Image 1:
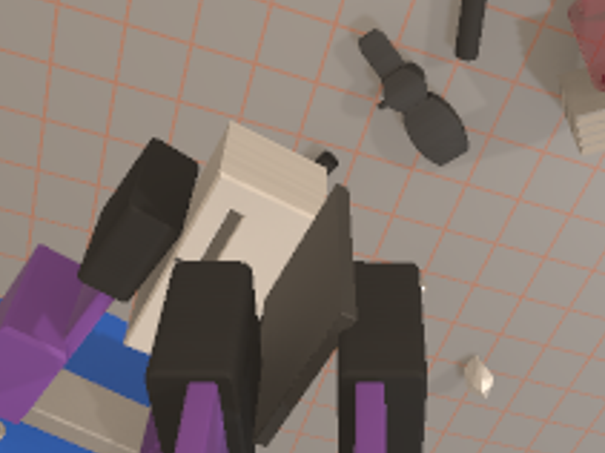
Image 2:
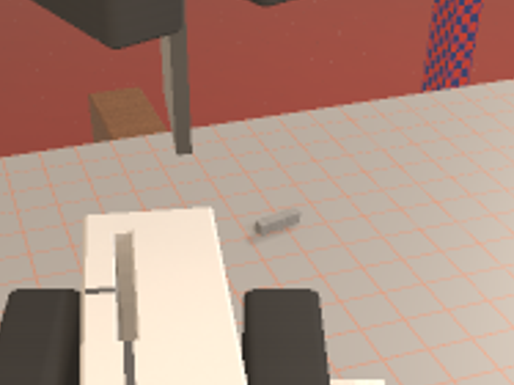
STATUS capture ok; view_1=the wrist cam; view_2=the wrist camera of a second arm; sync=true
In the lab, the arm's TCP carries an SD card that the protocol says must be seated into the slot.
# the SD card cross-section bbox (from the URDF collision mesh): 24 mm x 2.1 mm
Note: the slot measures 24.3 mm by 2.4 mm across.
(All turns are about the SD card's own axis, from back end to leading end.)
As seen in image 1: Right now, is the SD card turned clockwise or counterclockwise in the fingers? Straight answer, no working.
clockwise

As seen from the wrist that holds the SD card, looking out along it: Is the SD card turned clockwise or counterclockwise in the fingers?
clockwise

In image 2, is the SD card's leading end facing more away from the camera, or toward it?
away
